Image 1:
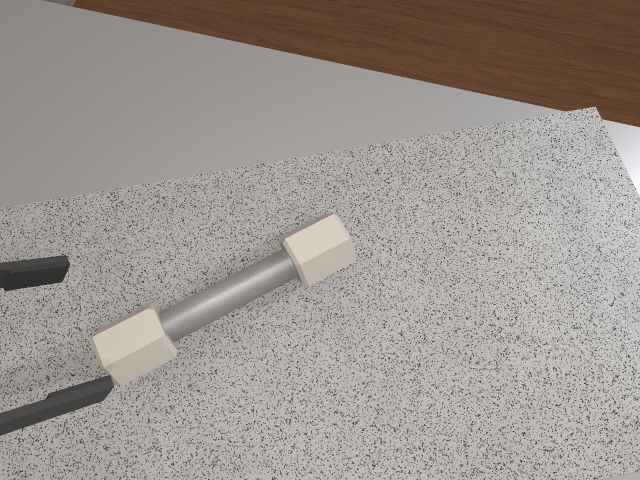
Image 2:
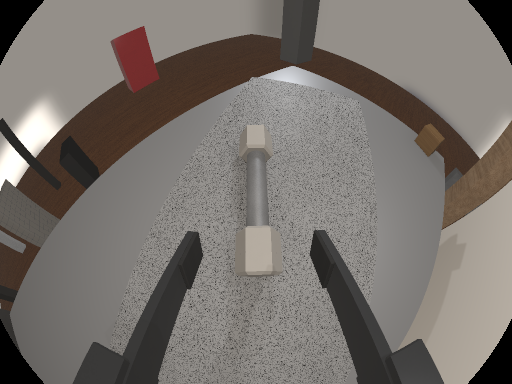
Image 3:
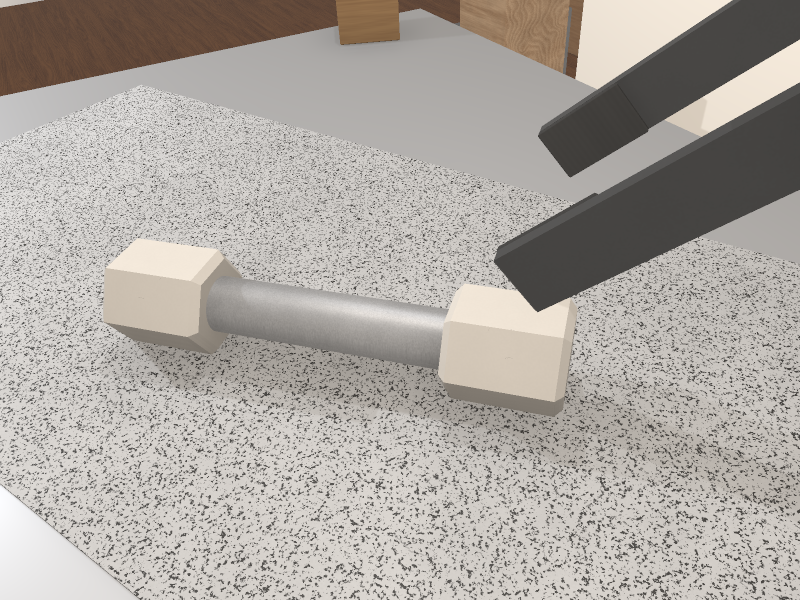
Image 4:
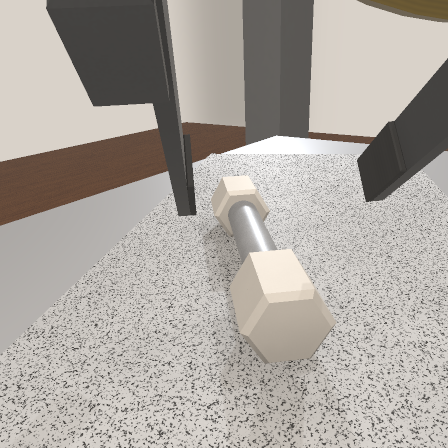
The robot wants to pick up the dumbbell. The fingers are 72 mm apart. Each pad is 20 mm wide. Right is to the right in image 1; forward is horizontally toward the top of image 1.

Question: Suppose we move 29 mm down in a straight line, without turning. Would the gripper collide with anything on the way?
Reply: No.
